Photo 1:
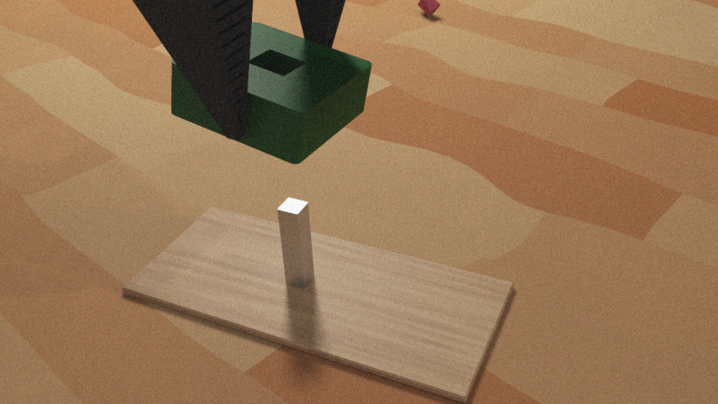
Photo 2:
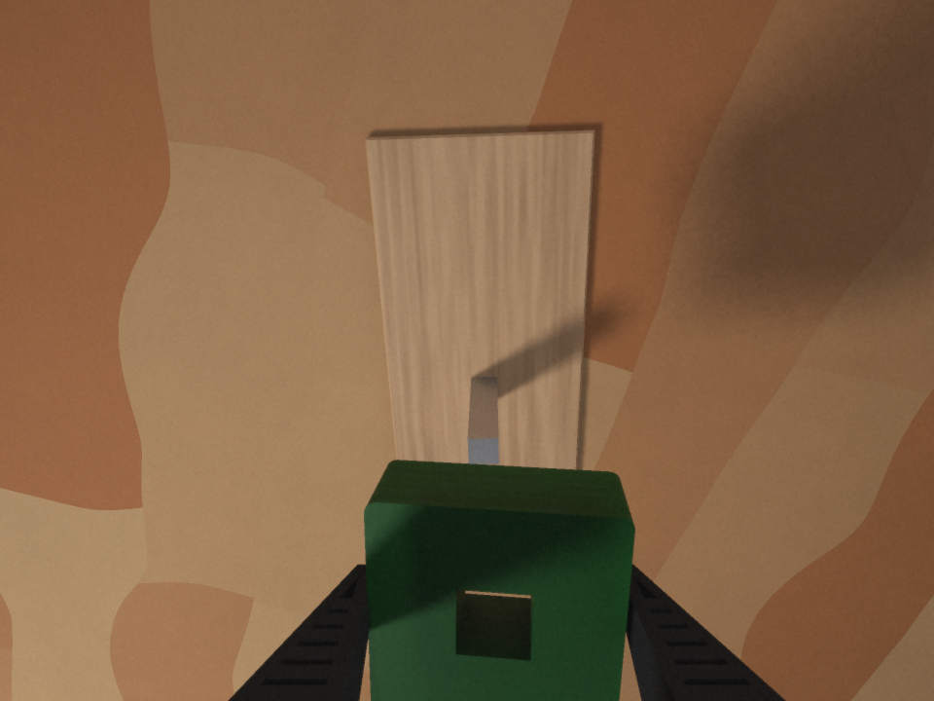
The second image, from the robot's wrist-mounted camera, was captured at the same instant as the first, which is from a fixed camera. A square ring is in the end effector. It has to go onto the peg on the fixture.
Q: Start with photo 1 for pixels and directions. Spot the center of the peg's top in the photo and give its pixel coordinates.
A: [292, 205]
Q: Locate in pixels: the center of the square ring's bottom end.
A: [271, 111]
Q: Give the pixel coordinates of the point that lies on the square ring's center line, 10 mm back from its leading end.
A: [274, 84]
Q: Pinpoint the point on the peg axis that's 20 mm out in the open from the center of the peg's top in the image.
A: [288, 158]
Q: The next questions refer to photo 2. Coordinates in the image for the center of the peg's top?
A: [483, 451]
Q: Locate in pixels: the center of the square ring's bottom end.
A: [498, 567]
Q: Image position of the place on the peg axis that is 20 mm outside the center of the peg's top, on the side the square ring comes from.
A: [482, 499]
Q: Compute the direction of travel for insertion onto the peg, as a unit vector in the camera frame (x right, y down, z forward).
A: [0.03, -0.42, 0.91]
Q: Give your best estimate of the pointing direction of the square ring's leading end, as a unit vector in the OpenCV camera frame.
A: [0.10, -0.26, 0.96]
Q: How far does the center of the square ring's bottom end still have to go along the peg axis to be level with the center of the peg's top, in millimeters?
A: 39.6 mm
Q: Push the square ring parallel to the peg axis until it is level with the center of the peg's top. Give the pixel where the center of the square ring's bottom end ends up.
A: [496, 458]
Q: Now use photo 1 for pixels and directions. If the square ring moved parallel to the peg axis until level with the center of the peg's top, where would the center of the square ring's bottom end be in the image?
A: [282, 209]
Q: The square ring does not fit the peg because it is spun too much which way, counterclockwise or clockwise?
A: clockwise
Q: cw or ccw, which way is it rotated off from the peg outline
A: cw
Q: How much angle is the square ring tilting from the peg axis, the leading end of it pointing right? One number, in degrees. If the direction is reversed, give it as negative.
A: -10.4
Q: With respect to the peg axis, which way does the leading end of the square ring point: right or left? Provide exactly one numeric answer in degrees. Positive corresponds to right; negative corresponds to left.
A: -10.4
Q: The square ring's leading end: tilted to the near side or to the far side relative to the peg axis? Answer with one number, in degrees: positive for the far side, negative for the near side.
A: +2.4
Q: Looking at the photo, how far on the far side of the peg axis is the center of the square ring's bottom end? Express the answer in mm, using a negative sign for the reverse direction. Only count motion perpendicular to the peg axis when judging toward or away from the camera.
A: -1.8
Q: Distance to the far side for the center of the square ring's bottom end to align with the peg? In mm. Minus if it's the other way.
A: +1.8
